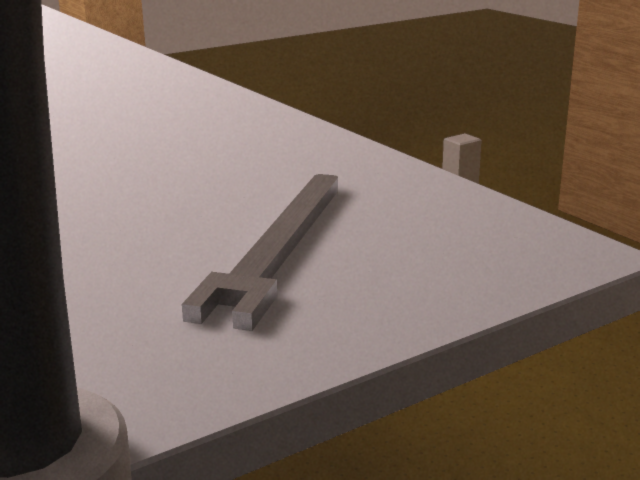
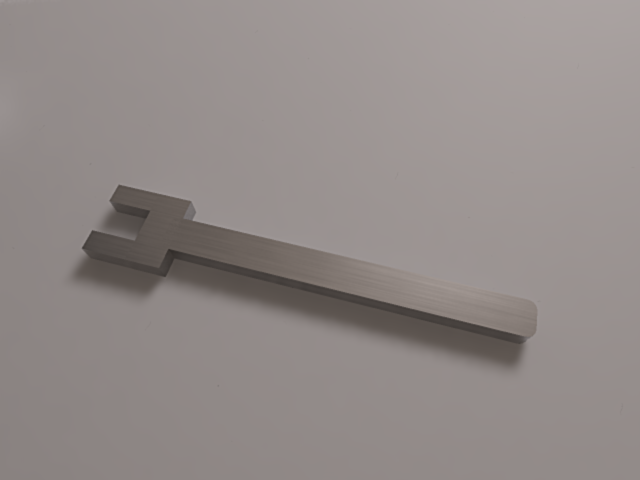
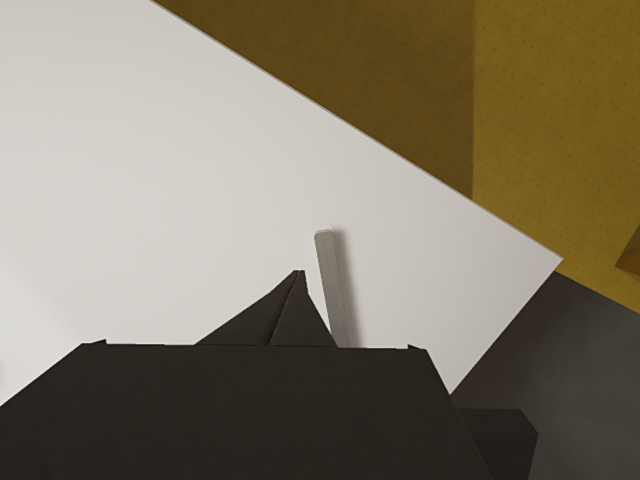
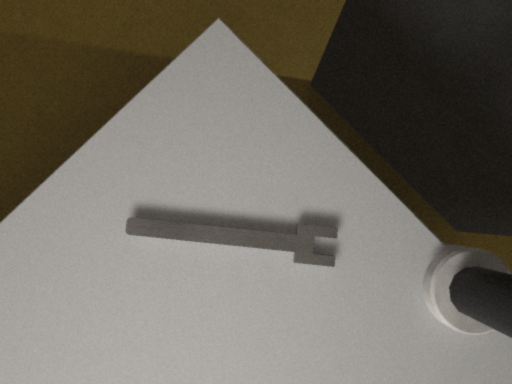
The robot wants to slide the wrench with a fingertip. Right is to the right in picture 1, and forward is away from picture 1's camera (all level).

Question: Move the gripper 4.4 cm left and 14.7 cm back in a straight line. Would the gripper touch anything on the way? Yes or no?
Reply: No
